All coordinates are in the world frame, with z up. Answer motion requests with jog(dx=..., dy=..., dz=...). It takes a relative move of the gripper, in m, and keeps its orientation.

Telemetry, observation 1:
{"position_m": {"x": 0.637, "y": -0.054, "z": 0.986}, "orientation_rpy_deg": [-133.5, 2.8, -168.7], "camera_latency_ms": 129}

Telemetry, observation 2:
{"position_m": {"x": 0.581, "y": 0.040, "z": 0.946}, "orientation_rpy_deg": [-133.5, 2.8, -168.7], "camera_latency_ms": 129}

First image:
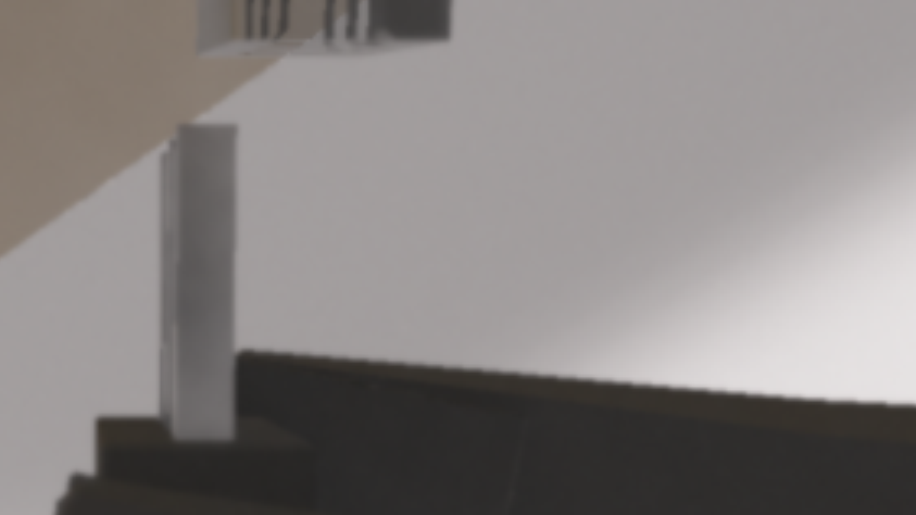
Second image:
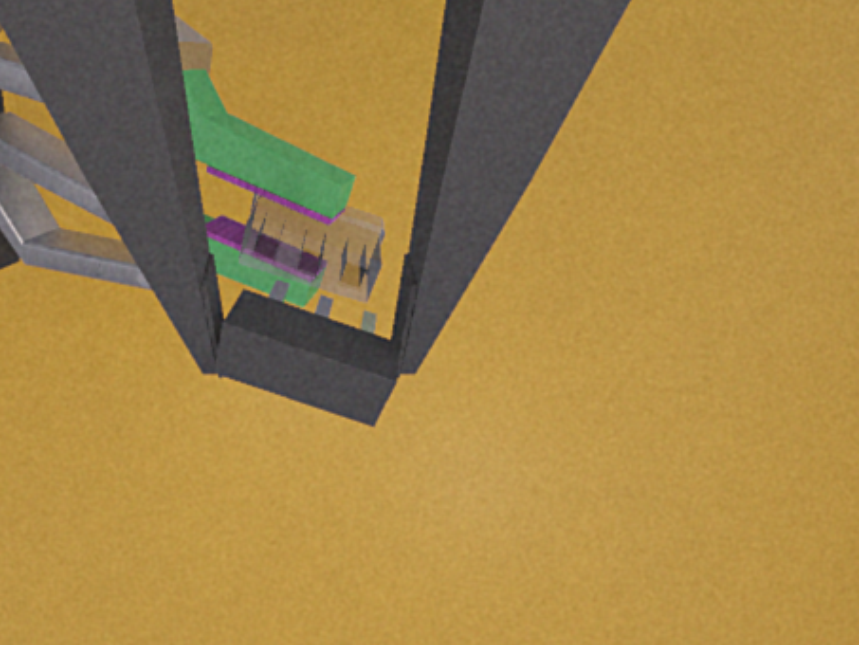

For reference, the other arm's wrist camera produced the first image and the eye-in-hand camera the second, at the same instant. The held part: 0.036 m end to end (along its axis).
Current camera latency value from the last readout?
129 ms

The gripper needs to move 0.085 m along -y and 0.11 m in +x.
jog(dx=0.110, dy=-0.085, dz=0.000)

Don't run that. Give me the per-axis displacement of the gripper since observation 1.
{"x": -0.056, "y": 0.094, "z": -0.040}
